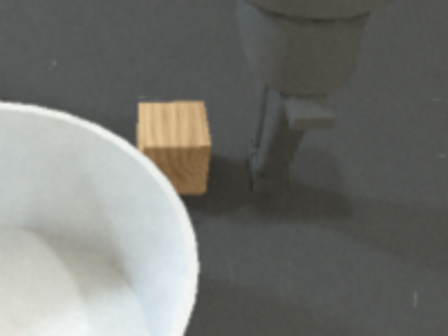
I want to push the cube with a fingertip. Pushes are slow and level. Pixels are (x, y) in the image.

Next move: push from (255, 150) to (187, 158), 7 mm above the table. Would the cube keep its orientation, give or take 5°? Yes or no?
Yes
